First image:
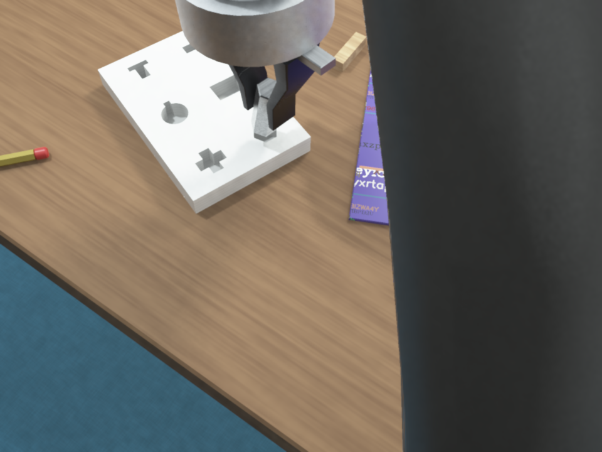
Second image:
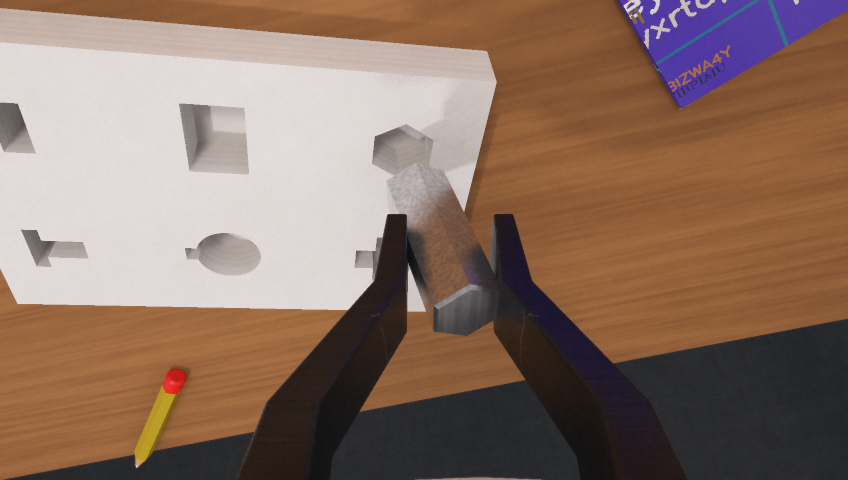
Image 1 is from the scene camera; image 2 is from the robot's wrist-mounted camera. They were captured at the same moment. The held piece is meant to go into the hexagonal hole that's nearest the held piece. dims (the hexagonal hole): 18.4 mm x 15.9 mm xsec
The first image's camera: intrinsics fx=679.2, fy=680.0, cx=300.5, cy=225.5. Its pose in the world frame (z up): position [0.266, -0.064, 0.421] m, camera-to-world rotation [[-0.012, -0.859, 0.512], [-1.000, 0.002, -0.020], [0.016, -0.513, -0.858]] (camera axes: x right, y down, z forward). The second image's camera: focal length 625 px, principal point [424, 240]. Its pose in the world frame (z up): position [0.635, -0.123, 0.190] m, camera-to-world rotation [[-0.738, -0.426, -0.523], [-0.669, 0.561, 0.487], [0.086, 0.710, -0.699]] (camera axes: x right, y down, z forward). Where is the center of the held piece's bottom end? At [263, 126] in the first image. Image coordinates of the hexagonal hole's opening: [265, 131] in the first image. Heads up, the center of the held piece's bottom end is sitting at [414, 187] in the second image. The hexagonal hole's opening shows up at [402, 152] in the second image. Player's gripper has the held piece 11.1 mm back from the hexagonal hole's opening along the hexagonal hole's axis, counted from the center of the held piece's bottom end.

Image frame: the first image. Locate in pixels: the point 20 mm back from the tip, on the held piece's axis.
[266, 109]
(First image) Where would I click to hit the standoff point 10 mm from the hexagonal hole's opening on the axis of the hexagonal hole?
[264, 122]
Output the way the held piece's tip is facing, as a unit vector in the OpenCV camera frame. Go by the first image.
[-0.15, 0.39, 0.91]
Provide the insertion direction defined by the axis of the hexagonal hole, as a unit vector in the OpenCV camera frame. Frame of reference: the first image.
[-0.02, 0.51, 0.86]
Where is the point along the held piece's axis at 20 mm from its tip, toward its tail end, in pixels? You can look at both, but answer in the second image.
[436, 238]
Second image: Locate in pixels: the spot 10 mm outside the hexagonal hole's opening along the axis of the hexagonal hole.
[404, 175]
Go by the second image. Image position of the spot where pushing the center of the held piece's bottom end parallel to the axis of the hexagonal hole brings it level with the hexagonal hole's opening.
[411, 161]
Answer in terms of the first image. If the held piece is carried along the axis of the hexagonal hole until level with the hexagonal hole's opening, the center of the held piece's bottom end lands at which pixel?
[263, 136]
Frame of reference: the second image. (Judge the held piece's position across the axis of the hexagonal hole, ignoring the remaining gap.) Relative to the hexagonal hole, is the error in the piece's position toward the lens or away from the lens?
Away from the lens
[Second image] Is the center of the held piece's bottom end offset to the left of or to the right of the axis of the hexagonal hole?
right
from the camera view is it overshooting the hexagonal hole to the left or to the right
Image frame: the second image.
to the right
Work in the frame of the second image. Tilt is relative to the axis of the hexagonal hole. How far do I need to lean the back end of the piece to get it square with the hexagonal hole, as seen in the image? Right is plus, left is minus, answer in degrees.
-11°
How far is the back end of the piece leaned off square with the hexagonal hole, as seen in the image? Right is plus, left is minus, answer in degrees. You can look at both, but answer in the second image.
11°
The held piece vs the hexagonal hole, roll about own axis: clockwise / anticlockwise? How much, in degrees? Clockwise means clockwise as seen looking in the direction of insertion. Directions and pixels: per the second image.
8 degrees anticlockwise
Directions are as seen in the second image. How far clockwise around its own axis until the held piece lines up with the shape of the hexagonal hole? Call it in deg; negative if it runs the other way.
+8
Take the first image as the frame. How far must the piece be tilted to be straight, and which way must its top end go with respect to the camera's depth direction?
8 degrees, top end away from the camera
